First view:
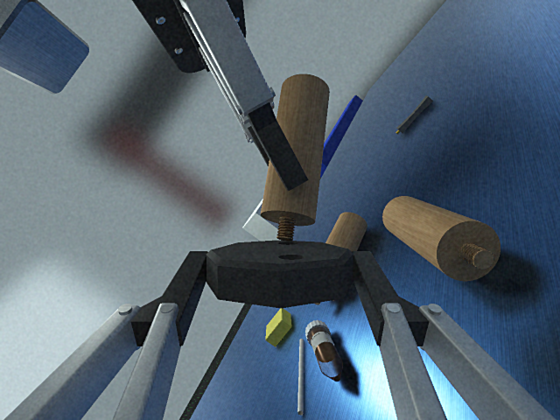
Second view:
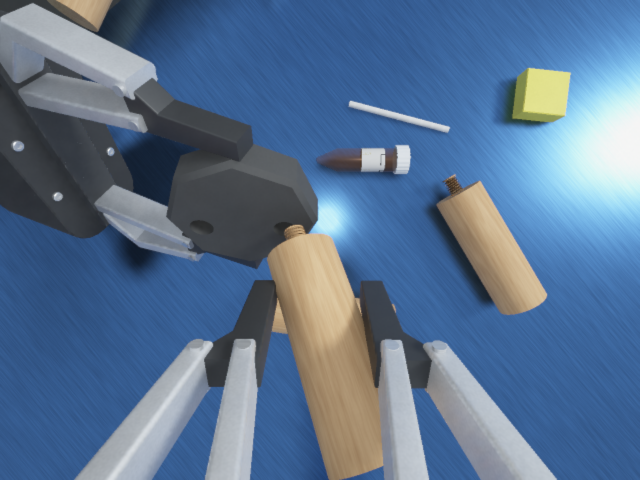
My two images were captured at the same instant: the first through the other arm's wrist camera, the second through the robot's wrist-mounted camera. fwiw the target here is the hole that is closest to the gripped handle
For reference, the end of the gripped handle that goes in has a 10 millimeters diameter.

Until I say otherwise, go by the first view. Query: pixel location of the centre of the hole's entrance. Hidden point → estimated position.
(287, 243)
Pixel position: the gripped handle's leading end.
(284, 239)
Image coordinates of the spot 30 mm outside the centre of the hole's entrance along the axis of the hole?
(287, 189)
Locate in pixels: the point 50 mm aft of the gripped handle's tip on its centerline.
(295, 159)
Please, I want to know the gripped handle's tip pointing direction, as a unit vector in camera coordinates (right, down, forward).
[-0.14, 0.95, -0.27]
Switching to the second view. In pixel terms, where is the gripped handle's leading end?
(293, 230)
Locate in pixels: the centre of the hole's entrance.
(284, 229)
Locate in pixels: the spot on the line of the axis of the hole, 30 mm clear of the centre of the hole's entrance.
(281, 283)
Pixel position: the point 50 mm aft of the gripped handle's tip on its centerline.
(326, 329)
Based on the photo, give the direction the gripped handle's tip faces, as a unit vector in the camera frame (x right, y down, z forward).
[-0.31, -0.85, 0.43]
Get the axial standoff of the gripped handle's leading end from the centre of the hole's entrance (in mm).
1.6 mm
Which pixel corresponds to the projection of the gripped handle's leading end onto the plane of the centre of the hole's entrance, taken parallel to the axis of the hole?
(293, 227)
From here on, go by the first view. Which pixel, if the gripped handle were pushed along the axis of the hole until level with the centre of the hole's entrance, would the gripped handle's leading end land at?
(284, 242)
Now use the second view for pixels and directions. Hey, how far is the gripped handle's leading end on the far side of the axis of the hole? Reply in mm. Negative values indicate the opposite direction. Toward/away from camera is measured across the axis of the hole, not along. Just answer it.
-1.8
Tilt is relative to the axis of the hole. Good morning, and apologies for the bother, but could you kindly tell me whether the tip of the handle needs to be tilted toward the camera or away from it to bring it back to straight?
Away
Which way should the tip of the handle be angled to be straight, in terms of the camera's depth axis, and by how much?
Away from the camera, 8°
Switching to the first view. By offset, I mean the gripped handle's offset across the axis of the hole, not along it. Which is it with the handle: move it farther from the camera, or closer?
Move it closer to the camera, 4.3 mm.
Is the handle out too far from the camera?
Yes
